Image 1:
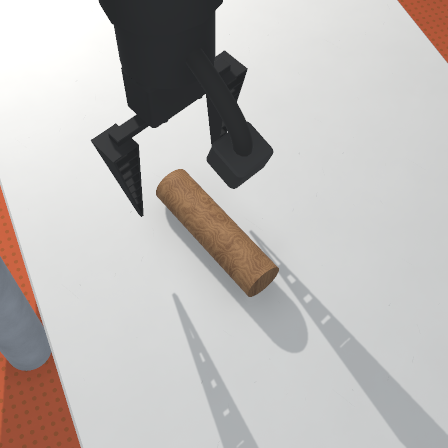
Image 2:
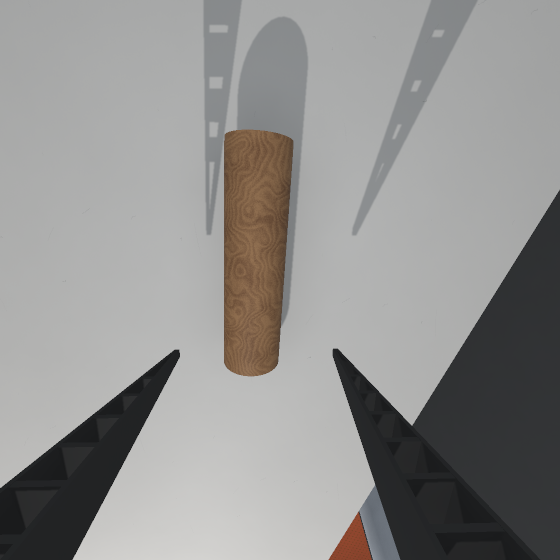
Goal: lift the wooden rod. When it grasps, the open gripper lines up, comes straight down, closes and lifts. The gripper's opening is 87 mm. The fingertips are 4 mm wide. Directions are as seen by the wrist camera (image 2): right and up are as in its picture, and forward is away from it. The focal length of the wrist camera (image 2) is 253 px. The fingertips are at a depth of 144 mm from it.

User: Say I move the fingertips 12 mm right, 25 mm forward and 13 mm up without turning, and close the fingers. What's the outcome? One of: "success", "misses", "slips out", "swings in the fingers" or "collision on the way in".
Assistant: success
